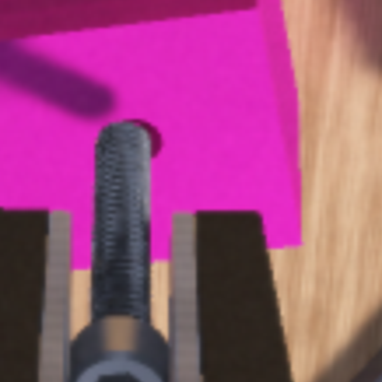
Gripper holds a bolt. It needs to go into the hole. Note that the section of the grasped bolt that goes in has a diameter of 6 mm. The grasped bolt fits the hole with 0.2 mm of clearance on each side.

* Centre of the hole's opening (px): (133, 141)
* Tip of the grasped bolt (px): (122, 141)
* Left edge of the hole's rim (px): (103, 139)
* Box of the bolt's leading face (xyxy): [95, 119, 150, 163]
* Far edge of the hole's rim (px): (131, 163)
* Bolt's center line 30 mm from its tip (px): (120, 334)
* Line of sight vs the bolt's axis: 37.0 deg
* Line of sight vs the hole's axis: 40.2 deg
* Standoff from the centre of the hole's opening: 4 mm
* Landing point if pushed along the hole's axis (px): (125, 115)
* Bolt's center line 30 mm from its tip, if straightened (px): (105, 347)

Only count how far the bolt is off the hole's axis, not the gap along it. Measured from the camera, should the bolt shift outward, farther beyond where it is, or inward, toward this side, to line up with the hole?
Outward

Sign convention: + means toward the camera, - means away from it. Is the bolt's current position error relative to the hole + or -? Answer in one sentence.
The error is +.

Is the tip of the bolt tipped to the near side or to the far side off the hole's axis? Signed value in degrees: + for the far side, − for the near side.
3.3

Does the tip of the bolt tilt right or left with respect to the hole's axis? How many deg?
Left, 2.4 deg

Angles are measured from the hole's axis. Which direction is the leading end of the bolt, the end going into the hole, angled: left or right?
left
